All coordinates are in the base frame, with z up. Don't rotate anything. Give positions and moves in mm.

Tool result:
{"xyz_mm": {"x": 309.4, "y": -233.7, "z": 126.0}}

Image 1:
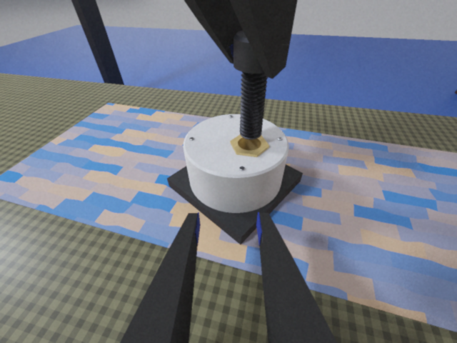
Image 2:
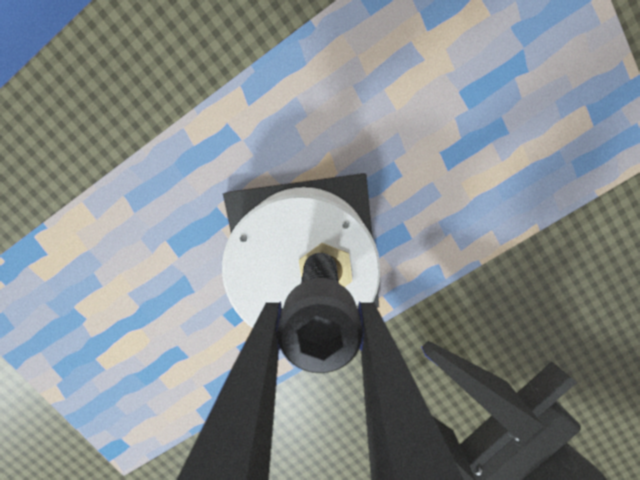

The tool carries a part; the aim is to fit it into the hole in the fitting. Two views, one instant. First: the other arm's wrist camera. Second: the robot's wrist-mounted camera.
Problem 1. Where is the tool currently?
{"x": 309.4, "y": -233.7, "z": 126.0}
